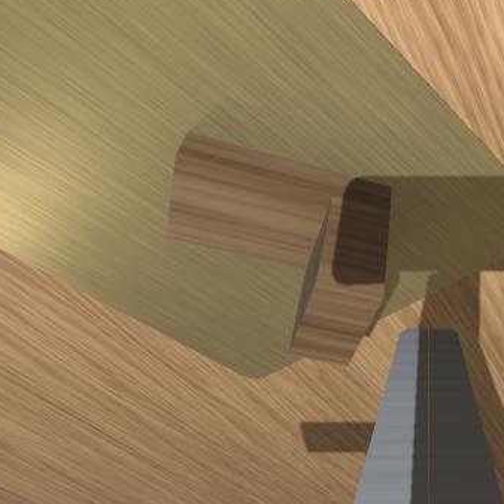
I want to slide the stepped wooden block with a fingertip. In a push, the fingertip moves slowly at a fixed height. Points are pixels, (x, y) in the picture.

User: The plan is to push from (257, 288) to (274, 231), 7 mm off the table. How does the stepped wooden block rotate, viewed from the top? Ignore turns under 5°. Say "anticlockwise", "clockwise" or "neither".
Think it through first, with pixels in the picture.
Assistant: In the picture, it goes mostly up.
The center of mass is at (306, 243). Projected to the push's height, it's at (311, 220).
The push's line passes left of the center of mass.
Pushing up, left of the center of mass, turns it clockwise.
Answer: clockwise
